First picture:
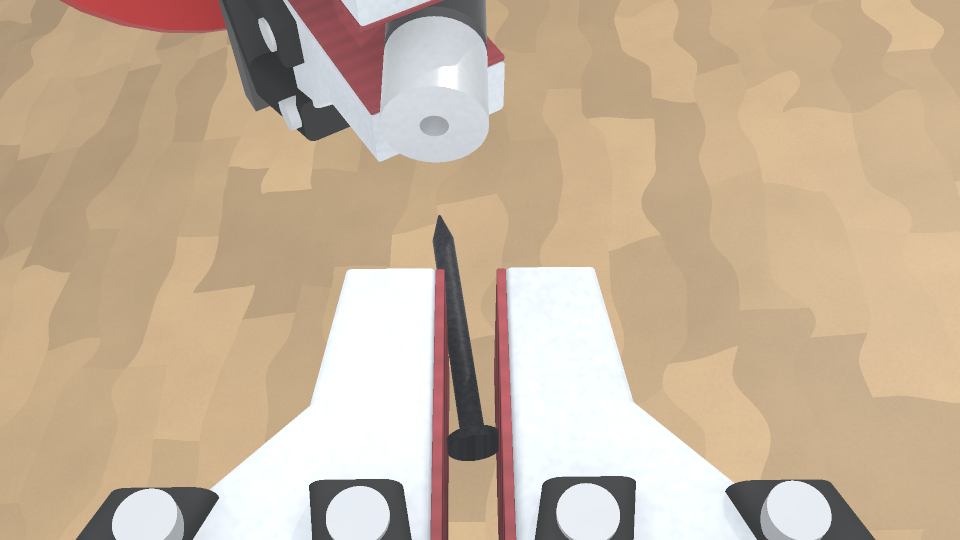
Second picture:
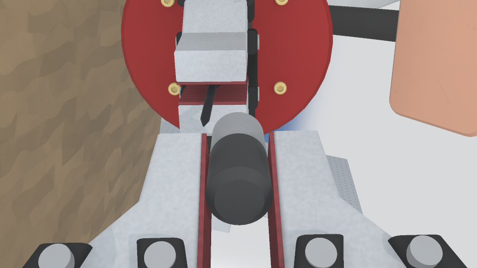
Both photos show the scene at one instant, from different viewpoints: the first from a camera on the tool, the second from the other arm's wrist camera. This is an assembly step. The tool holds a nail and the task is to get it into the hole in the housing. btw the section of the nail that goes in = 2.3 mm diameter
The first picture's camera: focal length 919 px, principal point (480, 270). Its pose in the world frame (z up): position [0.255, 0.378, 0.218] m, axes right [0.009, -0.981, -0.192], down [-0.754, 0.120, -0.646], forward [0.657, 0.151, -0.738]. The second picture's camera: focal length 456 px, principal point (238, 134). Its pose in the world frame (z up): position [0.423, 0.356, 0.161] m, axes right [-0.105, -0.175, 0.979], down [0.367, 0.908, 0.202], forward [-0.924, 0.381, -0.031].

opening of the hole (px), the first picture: (434, 126)
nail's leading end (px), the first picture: (439, 216)
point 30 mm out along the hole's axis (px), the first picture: (429, 383)
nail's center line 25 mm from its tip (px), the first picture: (470, 420)
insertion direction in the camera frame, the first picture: [-0.01, -0.82, 0.57]
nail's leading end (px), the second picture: (203, 126)
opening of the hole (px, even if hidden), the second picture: (237, 136)
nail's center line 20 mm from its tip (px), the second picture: (211, 90)
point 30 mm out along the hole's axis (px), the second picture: (236, 94)
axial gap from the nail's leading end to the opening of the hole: 6 mm
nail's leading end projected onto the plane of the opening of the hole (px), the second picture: (201, 135)
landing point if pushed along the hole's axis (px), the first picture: (440, 175)
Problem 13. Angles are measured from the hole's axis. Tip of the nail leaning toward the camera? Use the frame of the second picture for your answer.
No
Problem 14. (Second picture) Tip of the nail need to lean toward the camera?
Yes
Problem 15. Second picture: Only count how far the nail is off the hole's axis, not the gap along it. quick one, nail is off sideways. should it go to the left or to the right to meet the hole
to the right
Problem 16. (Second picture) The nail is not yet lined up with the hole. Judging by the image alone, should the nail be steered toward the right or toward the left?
Toward the right
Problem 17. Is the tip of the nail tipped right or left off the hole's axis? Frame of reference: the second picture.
left
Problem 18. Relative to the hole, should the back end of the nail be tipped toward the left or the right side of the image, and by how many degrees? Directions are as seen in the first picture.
Toward the left side, 7 degrees
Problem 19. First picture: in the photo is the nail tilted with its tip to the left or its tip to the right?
left
